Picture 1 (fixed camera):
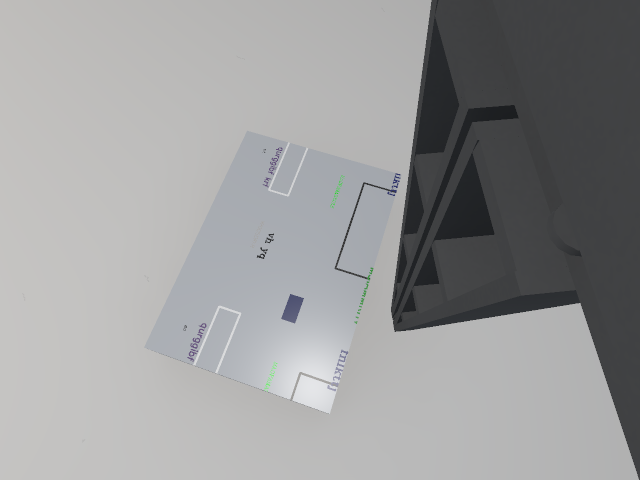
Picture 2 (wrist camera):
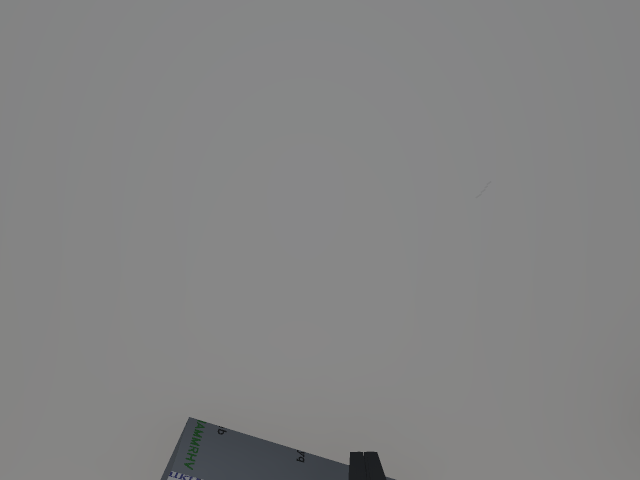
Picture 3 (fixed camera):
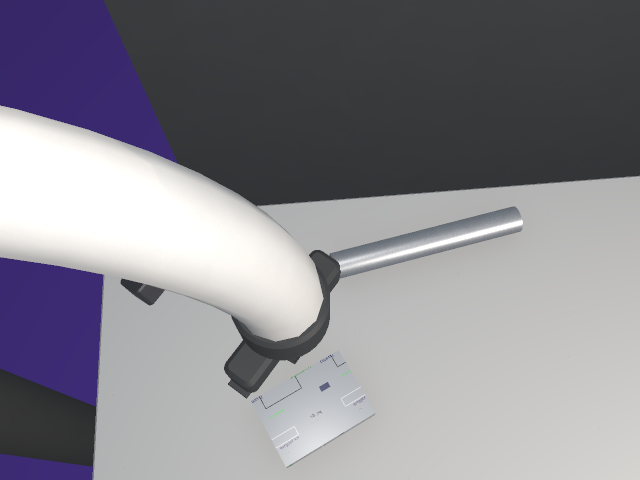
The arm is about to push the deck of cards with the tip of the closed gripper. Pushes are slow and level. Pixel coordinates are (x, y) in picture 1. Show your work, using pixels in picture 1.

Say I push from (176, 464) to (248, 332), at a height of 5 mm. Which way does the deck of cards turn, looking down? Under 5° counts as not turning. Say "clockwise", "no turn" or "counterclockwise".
Center of mass: (284, 262)
The line of the push goes through the center of mass.
That leaves almost no lever to turn it.
Answer: no turn
